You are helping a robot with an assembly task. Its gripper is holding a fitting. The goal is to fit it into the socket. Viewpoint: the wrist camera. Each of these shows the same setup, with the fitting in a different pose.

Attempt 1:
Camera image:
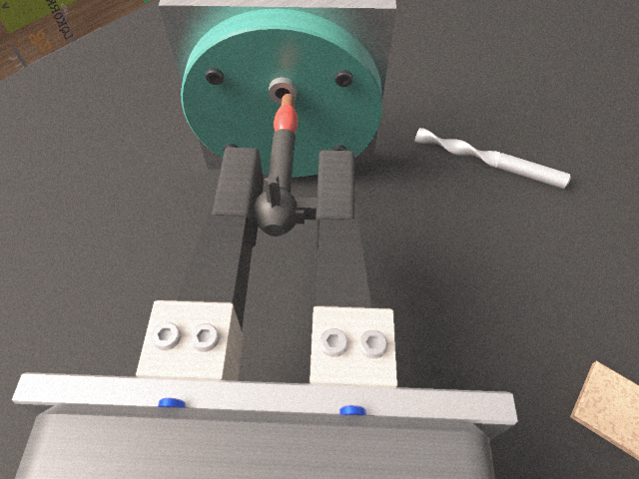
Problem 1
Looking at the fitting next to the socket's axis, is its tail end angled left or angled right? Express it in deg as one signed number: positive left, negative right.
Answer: 1
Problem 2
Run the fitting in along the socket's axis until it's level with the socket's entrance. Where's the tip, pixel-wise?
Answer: [288, 95]
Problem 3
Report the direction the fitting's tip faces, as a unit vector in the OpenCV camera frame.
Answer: [0.04, -0.83, 0.56]

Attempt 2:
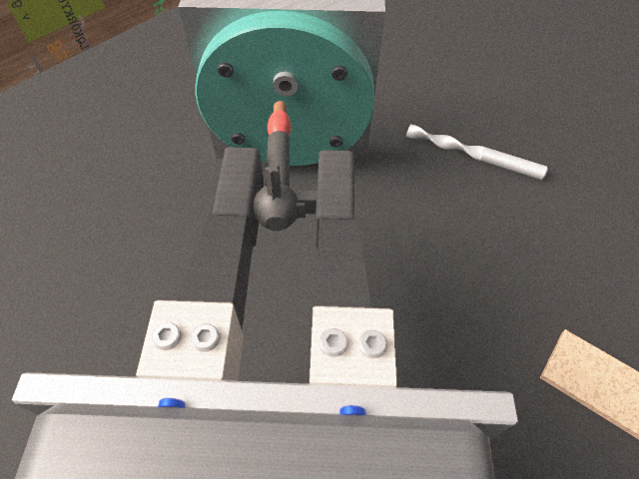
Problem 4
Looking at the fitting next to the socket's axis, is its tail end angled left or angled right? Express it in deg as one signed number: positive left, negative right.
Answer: -3
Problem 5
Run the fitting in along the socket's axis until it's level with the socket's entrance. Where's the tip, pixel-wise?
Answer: [284, 67]
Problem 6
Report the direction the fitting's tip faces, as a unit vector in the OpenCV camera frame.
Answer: [-0.03, -0.77, 0.64]

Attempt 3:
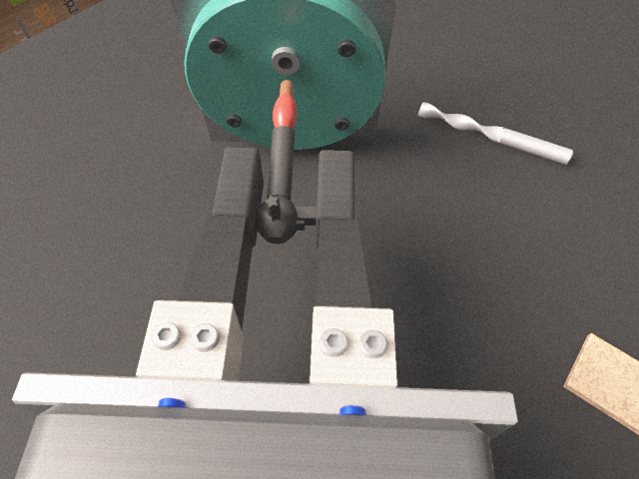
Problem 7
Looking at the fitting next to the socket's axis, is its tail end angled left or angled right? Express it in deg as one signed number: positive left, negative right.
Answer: -1
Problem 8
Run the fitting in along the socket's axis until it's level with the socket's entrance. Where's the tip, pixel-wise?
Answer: [289, 61]
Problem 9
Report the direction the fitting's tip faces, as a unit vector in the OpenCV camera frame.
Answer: [0.04, -0.93, 0.35]

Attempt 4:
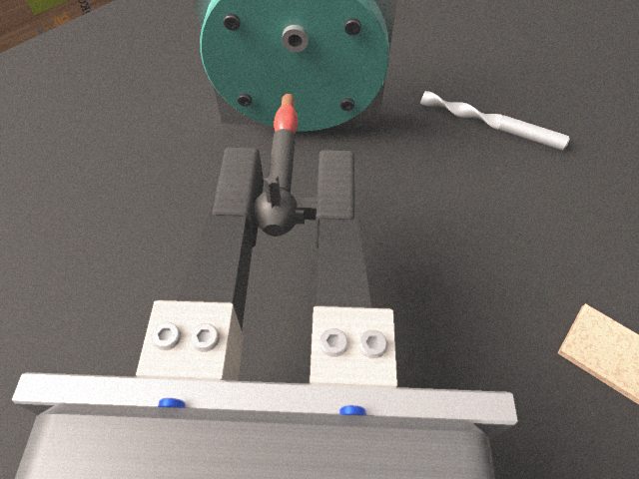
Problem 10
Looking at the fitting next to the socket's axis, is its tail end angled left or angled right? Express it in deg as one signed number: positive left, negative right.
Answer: -1
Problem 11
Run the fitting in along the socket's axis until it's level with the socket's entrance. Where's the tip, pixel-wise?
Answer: [295, 49]
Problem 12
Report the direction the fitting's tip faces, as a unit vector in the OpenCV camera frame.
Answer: [0.04, -0.83, 0.56]
